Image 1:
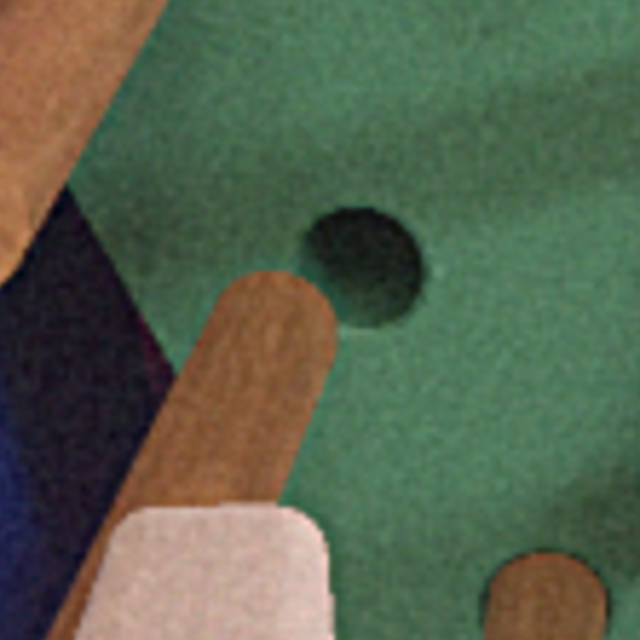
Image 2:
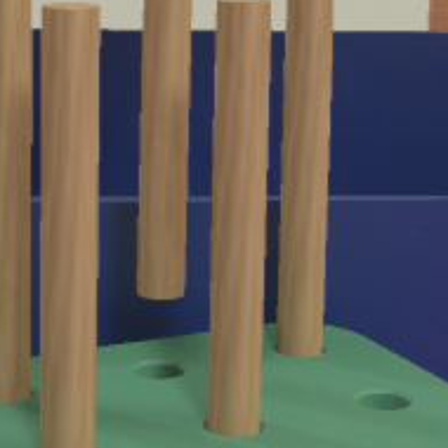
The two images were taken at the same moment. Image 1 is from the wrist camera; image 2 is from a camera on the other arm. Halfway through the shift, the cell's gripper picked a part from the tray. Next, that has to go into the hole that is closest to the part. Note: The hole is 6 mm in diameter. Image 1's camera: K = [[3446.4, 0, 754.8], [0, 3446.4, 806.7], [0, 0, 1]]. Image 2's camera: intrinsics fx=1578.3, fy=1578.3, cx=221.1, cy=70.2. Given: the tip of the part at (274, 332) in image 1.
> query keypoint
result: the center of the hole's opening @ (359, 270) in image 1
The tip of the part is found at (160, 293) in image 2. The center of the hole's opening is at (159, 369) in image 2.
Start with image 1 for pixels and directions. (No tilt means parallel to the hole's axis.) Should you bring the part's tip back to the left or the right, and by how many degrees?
The left, 2°
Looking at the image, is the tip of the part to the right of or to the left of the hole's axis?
left
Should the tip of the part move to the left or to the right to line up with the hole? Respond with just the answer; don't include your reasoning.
right
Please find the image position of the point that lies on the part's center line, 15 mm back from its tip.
(219, 453)
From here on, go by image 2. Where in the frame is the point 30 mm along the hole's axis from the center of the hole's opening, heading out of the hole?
(163, 123)
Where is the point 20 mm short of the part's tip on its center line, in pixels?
(164, 129)
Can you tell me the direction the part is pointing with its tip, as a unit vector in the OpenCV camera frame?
[-0.03, 0.99, 0.12]
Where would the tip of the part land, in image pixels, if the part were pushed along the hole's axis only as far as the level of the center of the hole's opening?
(159, 360)
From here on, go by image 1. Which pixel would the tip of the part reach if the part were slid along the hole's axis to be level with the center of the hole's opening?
(295, 270)
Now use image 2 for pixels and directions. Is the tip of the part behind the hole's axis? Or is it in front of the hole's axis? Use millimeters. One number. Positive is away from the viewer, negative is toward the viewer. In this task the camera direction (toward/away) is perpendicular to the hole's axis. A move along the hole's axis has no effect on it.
+3.0
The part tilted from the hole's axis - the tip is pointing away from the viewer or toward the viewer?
toward
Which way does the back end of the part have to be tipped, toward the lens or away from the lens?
Toward the lens
